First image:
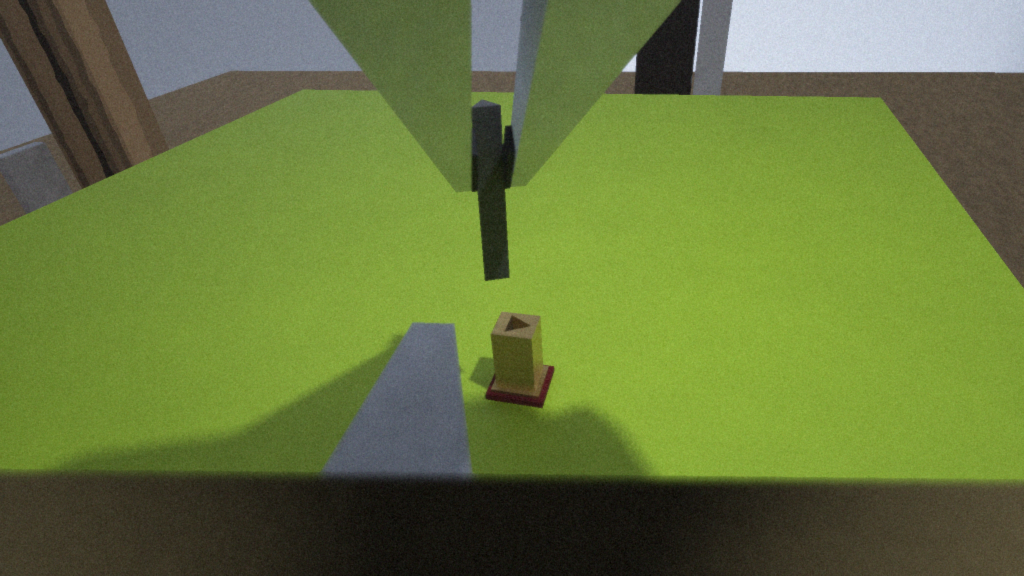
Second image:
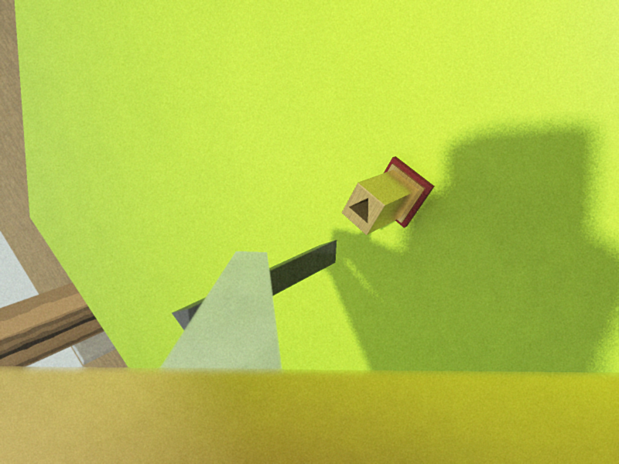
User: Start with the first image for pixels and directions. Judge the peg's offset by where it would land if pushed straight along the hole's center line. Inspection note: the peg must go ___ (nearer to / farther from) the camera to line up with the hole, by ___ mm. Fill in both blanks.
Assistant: Farther from, 6.7 mm

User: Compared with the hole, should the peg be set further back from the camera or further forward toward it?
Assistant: Further back

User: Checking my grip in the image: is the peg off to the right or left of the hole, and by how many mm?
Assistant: Left, 6.0 mm

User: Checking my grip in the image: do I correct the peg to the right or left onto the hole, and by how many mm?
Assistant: Right, 6.0 mm

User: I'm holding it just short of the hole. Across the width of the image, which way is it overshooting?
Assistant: To the left.

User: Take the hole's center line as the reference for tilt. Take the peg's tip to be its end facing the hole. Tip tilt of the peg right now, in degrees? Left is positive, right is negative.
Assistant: +2°

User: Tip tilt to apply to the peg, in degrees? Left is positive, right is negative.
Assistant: -2°

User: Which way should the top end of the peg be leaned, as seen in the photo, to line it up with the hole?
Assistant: Left
